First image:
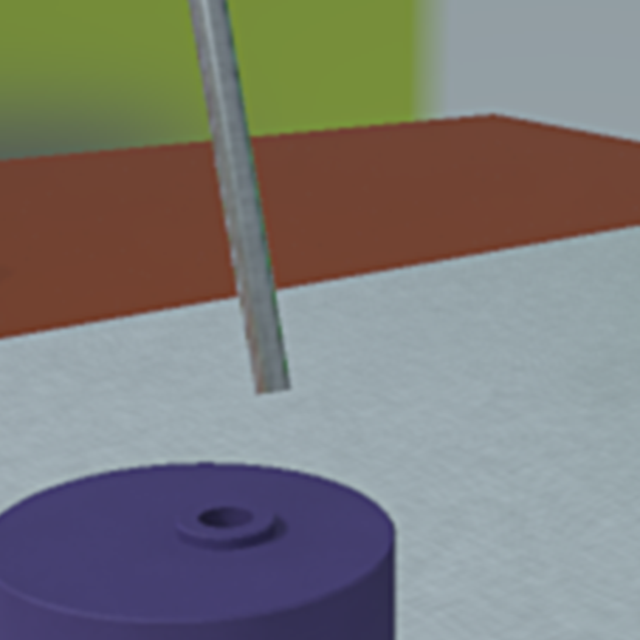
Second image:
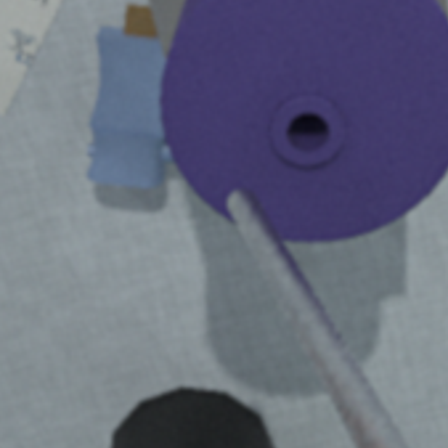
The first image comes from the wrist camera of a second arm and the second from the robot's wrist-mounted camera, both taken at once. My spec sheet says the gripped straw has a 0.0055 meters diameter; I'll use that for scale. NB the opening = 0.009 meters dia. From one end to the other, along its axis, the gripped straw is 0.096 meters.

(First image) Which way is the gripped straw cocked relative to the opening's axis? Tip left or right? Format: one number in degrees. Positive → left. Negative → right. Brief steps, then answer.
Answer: Tip at (273, 391)
50 mm back along its center line: (215, 45)
If it were straight, that would be at (264, 42)
The difference has a component of 48.7 px left
At about 7.23 px/mm, that's 48.7 / 7.23 = 6.7 mm
Its rear end leans asin(6.7 / 50) = 8° that way, so its tip points right
Final answer: -8

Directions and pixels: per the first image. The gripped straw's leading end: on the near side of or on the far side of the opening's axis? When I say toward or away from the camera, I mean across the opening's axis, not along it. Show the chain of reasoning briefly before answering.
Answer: The first image: tip at (273, 391), opening at (226, 517)
The second image: tip at (242, 202), opening at (308, 132)
Let g be the gap along the axis, d the offset away from the first image's camera, and s the offset to the right in the first image
s ≈ 7.9 mm
In the first image it looks 18.7 mm out along the axis: 0.93 g + 0.37 d - 0.01 s = 18.7
In the second image it looks -13.3 mm across the axis (right is positive): 0.89 d - 0.46 s = -13.3
Solving: g = 24.5 mm, d = -10.9 mm
Final answer: near side

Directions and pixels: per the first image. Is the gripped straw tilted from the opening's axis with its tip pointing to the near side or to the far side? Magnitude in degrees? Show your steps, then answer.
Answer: If it were straight, the gripped straw would be seen about 72° from end-on
It's seen about 86° from end-on
Its rear end leans 86 - 72 = 14° to the far side, so its tip points to the near side
Final answer: near side, 14 degrees

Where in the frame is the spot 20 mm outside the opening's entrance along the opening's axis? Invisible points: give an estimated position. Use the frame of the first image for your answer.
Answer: (221, 399)

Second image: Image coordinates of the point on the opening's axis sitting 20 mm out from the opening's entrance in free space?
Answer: (311, 174)

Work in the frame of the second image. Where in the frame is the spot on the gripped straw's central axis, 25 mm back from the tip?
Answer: (278, 265)

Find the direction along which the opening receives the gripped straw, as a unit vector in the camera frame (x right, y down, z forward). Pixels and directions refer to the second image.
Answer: [-0.11, -0.31, 0.94]

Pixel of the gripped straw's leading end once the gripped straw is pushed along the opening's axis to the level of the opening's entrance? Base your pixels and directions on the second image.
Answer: (245, 147)

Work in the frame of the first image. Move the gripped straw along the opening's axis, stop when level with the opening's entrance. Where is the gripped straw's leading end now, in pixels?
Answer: (277, 542)
